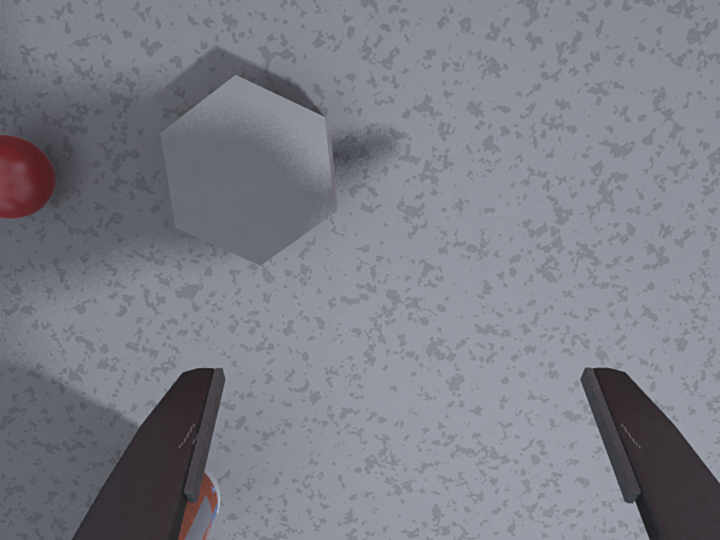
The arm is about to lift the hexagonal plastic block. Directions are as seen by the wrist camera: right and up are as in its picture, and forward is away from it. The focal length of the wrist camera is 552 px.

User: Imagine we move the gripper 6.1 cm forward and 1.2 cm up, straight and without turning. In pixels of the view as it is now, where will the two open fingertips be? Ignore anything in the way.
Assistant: (266, 308) and (516, 308)

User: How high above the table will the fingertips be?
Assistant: 6.8 cm

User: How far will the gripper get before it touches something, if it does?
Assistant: All the way
